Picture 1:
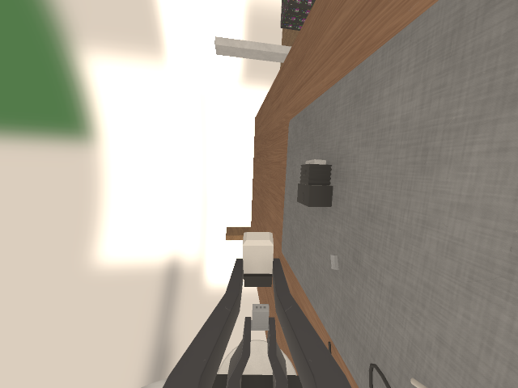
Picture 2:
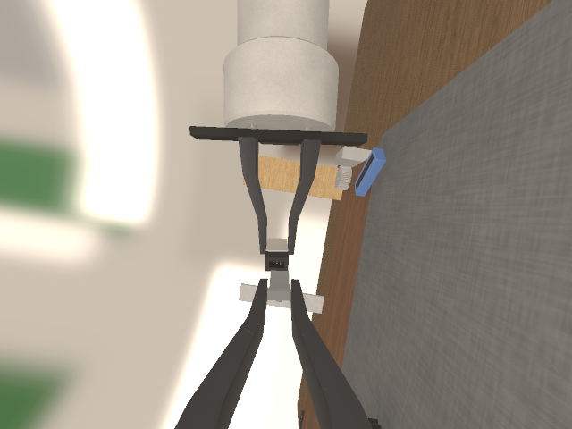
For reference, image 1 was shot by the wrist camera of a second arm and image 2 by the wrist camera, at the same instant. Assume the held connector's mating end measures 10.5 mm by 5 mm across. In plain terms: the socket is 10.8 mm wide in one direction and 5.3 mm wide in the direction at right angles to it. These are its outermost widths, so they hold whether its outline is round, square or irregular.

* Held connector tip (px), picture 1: (260, 307)
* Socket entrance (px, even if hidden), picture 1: (257, 279)
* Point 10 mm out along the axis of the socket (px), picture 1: (257, 290)
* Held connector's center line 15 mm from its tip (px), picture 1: (260, 322)
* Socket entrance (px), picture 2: (276, 264)
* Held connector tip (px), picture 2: (279, 274)
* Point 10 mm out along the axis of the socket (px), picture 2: (276, 273)
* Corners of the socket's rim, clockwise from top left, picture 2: (268, 261), (284, 261), (284, 268), (268, 267)
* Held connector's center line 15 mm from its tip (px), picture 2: (279, 290)
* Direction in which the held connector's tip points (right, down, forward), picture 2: [-0.01, -0.30, 0.96]
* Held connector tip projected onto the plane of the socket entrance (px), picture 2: (279, 257)
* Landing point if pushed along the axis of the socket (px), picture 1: (261, 286)
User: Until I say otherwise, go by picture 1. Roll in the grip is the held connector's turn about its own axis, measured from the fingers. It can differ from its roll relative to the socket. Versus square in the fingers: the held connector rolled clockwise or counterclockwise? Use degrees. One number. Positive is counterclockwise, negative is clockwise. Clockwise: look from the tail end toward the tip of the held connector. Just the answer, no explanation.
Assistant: 0
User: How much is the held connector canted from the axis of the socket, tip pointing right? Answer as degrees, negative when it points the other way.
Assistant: 1
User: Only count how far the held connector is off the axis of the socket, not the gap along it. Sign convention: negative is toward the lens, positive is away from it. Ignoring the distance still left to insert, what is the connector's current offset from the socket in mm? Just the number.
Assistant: -5.4
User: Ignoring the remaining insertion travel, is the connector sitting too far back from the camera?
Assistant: No.
